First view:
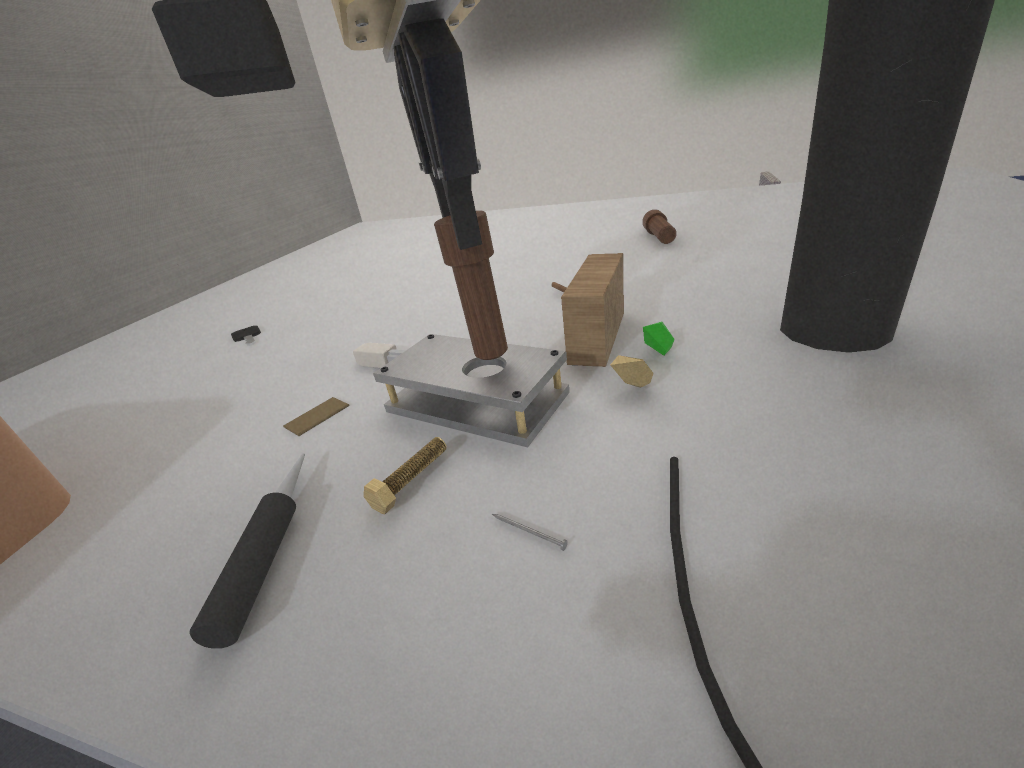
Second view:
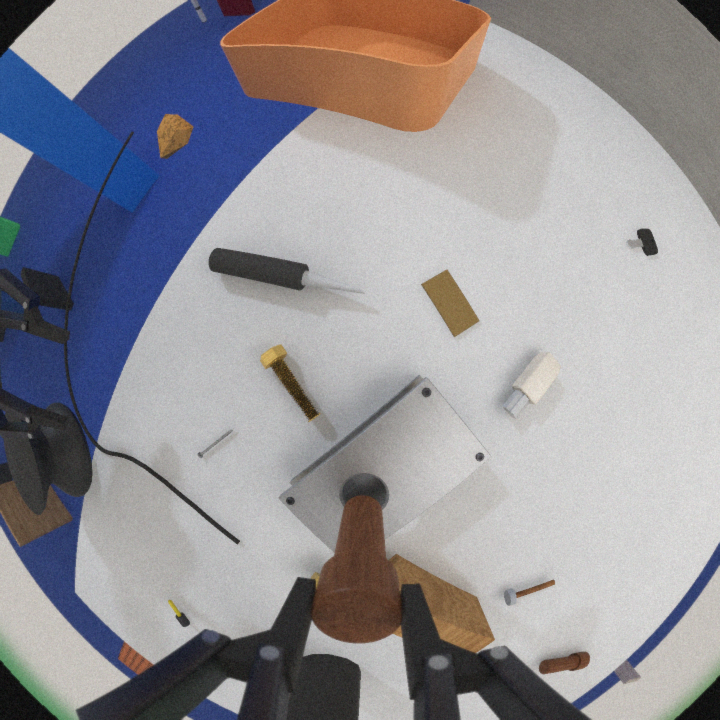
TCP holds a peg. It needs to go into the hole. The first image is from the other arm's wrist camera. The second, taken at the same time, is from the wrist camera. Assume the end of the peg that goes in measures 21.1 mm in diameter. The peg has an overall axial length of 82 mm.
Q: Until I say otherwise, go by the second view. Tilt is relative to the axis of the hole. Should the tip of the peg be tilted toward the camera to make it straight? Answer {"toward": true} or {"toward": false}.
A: {"toward": true}
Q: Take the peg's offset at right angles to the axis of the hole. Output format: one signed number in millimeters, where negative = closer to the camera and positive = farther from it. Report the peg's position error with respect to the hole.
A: 6.2
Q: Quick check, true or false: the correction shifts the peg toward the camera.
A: True
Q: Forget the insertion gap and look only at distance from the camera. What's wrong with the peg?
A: Too far from the camera.
